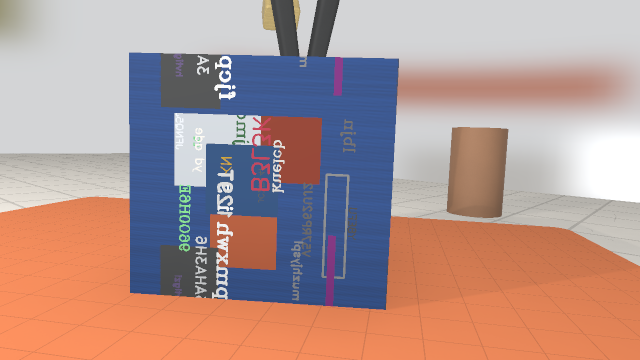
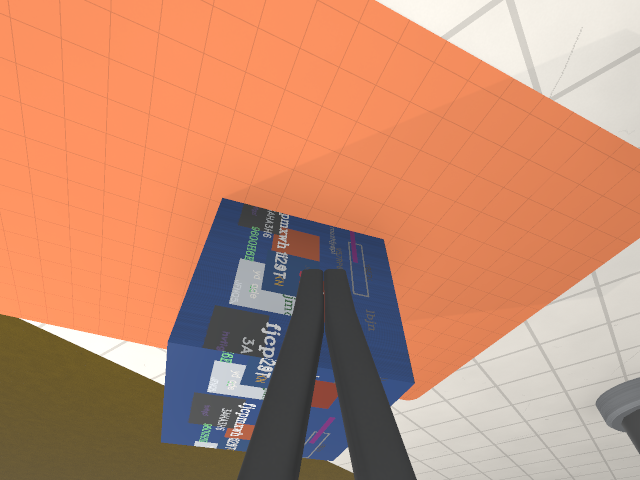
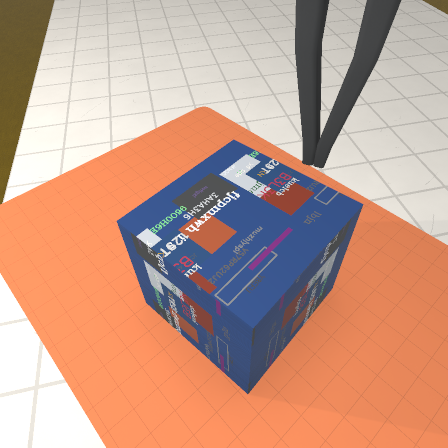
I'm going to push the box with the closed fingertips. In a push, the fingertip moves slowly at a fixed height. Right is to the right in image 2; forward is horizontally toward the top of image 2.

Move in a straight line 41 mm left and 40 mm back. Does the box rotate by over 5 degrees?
Yes

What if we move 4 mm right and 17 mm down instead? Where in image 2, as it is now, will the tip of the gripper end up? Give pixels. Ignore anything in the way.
(332, 250)

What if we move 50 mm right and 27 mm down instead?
(445, 233)

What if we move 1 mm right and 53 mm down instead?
(324, 197)

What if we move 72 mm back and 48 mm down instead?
(322, 304)

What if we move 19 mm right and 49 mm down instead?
(364, 203)

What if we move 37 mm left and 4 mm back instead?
(219, 291)

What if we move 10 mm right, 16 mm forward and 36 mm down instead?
(347, 188)

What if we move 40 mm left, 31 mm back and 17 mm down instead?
(232, 300)
